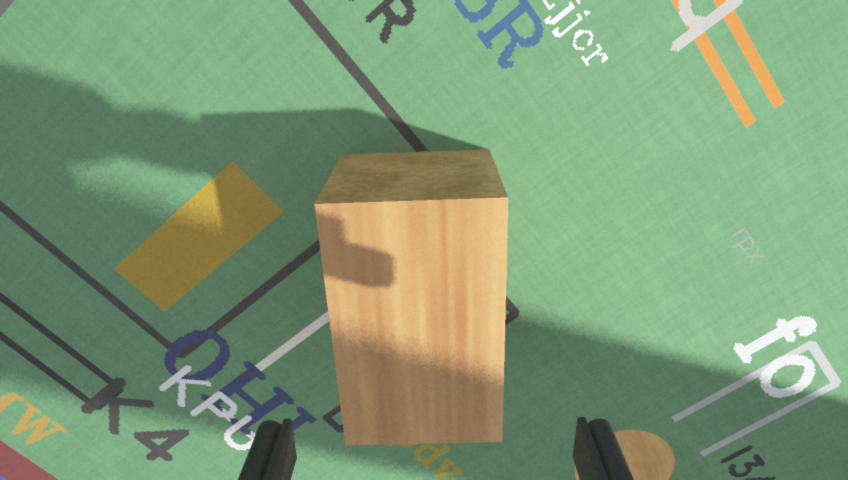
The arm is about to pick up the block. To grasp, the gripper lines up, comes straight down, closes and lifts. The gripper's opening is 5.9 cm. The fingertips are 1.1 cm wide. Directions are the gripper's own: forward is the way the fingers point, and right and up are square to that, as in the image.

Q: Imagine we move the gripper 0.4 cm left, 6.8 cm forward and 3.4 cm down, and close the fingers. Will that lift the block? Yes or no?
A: Yes

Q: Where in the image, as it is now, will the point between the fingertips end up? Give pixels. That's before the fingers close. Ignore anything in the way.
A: [423, 369]

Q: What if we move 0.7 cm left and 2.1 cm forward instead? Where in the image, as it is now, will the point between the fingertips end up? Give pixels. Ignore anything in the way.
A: [403, 373]

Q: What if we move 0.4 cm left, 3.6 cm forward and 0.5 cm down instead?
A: [420, 356]

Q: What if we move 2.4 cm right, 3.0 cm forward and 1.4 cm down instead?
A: [524, 394]

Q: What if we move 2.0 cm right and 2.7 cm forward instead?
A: [510, 358]

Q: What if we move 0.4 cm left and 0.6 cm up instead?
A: [413, 416]

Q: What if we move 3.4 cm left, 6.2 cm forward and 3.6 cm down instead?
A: [334, 383]
